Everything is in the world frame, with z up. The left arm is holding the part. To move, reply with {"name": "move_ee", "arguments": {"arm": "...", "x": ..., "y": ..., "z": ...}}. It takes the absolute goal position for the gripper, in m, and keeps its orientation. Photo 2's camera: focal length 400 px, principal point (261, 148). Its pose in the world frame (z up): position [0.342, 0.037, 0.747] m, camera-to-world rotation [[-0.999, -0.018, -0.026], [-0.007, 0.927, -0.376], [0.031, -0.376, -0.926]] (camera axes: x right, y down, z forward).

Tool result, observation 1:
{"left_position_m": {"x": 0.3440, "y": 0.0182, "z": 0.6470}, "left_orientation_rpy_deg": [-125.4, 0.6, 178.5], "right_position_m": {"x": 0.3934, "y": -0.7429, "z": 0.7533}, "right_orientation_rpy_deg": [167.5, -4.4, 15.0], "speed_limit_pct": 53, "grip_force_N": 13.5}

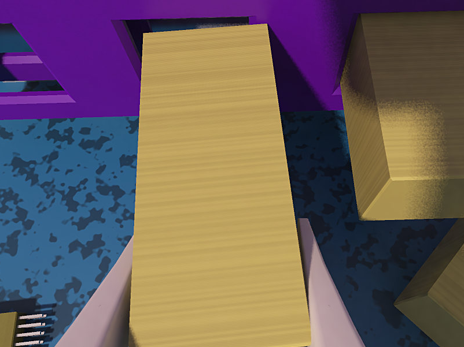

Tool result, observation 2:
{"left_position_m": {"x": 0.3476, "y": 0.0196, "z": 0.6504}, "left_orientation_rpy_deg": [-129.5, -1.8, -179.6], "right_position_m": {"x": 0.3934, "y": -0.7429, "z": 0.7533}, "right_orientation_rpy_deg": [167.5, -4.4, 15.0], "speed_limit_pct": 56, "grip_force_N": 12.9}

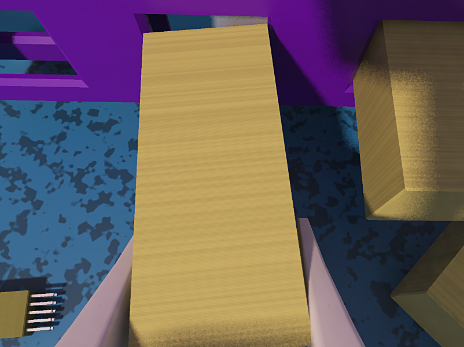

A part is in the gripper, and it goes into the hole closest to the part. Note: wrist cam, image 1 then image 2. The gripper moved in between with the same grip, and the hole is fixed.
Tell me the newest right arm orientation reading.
[167.5, -4.4, 15.0]
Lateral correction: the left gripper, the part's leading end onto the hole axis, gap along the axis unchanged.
{"name": "move_ee", "arguments": {"arm": "left", "x": 0.3476, "y": 0.0196, "z": 0.6500}}
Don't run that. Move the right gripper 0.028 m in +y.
{"name": "move_ee", "arguments": {"arm": "right", "x": 0.3934, "y": -0.7149, "z": 0.7533}}
